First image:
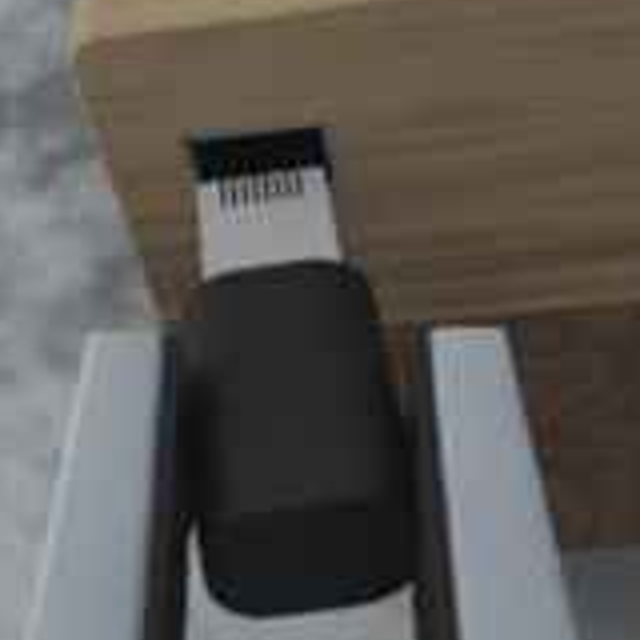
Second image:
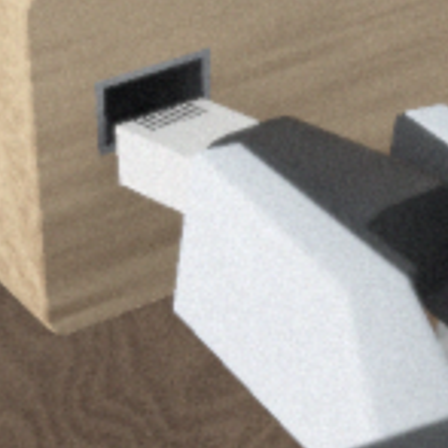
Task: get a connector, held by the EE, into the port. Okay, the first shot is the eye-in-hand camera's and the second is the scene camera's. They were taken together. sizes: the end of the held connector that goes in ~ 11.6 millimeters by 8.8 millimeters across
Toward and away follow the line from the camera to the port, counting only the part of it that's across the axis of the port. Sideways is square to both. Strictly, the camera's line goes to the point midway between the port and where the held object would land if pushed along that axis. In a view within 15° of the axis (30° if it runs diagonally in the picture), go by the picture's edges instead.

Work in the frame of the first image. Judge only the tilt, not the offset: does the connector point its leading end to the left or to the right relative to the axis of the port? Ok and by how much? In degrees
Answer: left, 5 degrees
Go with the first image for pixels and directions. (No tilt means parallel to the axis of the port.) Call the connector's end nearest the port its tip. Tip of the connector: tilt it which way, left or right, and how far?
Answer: 5° to the right
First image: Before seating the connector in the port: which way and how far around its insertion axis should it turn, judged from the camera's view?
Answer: counterclockwise 4°
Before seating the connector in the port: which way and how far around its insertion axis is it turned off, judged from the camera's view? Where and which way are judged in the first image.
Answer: clockwise 4°
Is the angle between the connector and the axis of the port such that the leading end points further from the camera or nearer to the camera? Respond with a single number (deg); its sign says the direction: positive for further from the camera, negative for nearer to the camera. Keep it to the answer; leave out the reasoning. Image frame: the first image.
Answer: +9
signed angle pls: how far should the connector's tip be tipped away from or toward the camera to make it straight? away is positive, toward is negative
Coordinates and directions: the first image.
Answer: -9°
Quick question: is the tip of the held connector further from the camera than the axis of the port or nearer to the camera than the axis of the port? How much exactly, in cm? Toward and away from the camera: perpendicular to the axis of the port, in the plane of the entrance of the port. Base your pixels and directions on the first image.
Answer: further, 0.4 cm
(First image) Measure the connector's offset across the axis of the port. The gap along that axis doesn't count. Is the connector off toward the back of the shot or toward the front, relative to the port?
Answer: Toward the back
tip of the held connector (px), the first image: [263, 202]
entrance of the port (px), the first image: [261, 160]
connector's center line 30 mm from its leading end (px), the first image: [297, 454]
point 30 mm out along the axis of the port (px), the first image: [258, 448]
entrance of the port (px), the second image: [154, 101]
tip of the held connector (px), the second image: [160, 139]
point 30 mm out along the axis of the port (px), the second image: [314, 230]
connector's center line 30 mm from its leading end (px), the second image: [347, 221]
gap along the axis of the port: 0.2 cm
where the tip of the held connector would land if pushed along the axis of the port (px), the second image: [152, 132]
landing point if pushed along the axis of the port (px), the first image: [263, 188]
